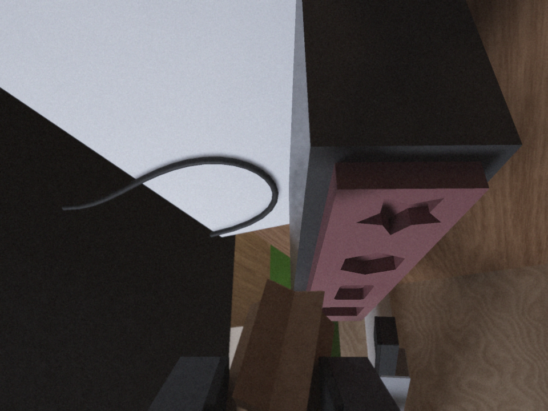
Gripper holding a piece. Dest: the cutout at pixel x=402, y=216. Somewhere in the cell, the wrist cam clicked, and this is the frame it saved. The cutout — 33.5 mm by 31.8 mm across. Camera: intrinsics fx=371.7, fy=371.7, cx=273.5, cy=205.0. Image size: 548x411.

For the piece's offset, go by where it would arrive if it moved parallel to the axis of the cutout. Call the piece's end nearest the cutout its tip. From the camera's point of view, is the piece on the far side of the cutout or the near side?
The near side
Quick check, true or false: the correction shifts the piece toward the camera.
False
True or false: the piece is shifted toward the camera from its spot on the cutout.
True
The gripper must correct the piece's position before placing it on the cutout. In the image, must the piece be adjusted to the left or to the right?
To the right
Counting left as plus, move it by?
-40.5 mm
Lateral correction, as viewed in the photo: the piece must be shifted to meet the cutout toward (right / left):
Right
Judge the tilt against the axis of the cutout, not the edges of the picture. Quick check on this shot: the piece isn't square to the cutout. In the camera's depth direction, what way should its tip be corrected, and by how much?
Toward the camera, 21°
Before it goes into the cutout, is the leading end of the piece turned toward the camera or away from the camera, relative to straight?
away
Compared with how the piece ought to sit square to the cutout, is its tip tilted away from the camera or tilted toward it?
Away from the camera
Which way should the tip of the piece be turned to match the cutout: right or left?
Left
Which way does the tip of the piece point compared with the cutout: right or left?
Right
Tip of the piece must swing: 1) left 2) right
1
